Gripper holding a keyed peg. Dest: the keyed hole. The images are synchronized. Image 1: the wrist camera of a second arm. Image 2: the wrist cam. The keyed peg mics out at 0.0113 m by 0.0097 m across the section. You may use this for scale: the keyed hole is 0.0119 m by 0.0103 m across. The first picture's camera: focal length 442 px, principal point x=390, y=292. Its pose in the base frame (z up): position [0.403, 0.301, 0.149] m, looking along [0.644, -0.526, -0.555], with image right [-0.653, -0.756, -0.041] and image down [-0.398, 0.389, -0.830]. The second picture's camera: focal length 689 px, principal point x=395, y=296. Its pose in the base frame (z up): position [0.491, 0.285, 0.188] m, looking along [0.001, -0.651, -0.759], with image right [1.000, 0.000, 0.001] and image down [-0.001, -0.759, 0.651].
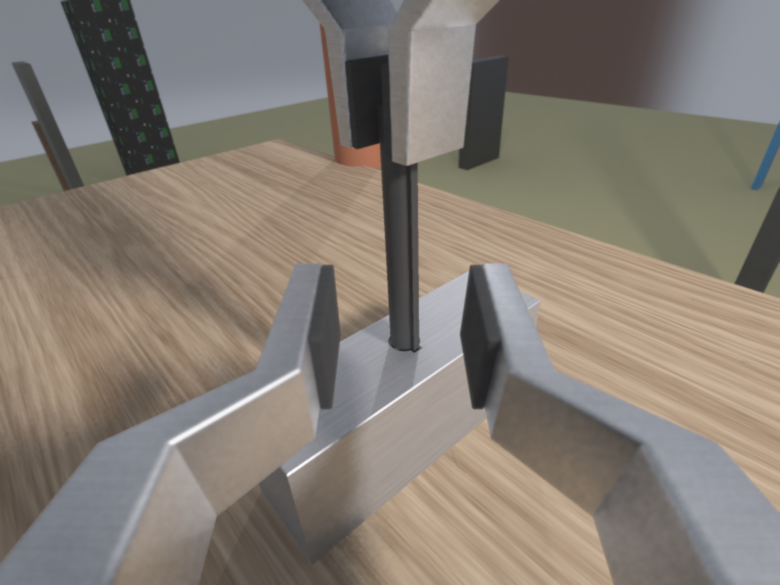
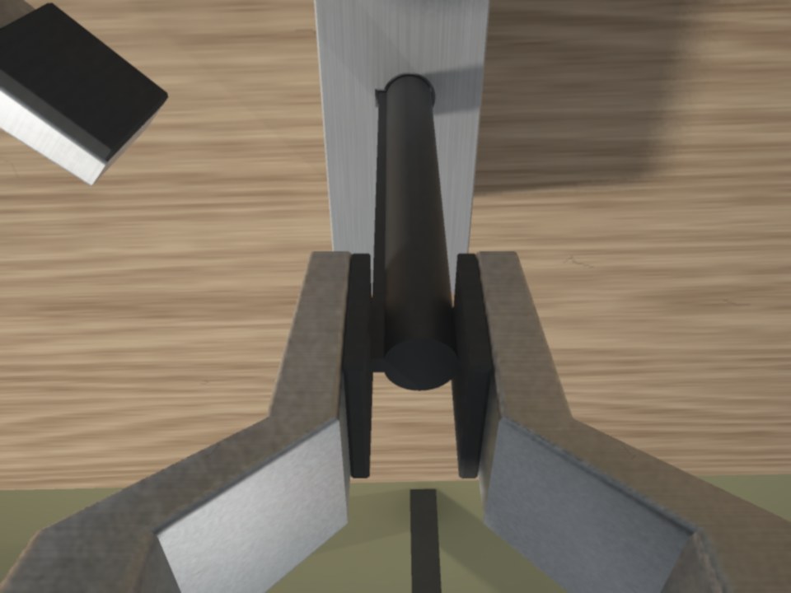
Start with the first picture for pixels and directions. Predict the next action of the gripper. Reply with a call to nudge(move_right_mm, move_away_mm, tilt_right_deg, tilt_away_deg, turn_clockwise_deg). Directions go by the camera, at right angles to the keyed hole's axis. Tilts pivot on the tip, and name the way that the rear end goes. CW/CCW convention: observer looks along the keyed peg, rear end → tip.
nudge(0.0, 0.0, 0, 0, 0)
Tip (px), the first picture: x=404, y=340
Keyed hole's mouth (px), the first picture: x=404, y=340
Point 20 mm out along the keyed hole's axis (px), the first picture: x=402, y=293
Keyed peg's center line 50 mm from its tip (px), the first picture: x=399, y=208
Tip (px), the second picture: x=408, y=98
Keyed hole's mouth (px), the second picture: x=408, y=98
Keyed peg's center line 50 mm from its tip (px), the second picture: x=414, y=233
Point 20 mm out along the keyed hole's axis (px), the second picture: x=410, y=142
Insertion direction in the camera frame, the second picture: [0.00, -0.65, 0.76]
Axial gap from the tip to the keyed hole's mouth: 0.2 mm
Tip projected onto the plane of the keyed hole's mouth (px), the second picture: x=408, y=98
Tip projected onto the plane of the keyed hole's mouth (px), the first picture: x=404, y=340

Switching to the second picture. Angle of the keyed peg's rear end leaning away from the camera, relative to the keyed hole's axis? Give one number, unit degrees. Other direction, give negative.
0.0
